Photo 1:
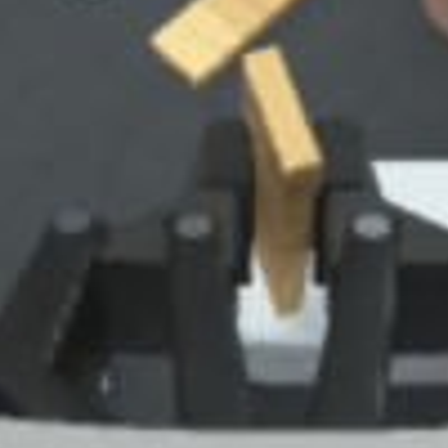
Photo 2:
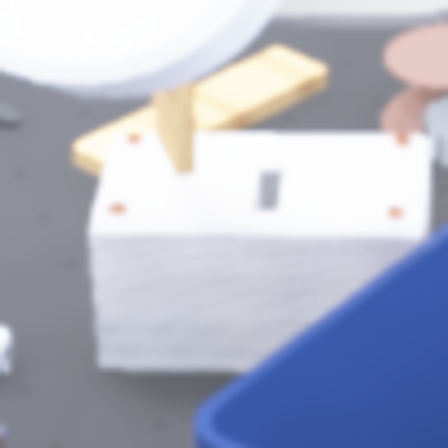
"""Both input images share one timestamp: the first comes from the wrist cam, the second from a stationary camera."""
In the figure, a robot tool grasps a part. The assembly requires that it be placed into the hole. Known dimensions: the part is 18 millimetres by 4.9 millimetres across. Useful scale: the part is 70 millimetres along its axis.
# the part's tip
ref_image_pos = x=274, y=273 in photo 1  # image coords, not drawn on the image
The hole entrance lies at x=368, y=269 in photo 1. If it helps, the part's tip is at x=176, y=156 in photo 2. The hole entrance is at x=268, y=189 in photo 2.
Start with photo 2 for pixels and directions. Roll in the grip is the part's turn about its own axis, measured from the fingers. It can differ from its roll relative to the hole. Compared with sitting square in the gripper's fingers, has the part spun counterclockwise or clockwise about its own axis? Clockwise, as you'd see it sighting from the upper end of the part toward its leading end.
Counterclockwise
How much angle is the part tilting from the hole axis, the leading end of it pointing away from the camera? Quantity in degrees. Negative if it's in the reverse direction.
2
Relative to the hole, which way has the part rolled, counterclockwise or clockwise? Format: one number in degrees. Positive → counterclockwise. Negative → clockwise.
20
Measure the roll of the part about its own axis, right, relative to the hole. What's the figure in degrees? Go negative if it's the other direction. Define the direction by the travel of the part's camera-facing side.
20
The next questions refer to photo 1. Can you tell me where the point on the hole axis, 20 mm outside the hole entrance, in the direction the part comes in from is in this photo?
x=376, y=234
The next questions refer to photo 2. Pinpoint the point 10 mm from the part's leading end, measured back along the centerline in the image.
x=174, y=115
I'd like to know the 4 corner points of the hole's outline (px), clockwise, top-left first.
x=257, y=167, x=285, y=167, x=278, y=212, x=250, y=212
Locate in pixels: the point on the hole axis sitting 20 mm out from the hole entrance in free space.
x=265, y=107
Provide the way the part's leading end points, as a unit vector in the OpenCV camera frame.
[0.05, 0.82, 0.57]
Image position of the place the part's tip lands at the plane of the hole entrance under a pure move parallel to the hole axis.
x=178, y=199
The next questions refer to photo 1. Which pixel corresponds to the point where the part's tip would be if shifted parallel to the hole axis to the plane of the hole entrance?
x=274, y=290
